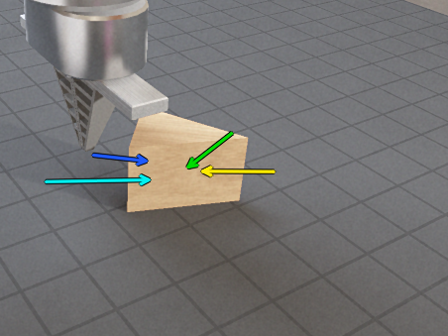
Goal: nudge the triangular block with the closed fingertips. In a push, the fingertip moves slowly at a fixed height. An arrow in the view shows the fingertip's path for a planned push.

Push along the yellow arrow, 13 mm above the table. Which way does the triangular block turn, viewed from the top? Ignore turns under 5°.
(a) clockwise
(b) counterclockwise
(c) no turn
a
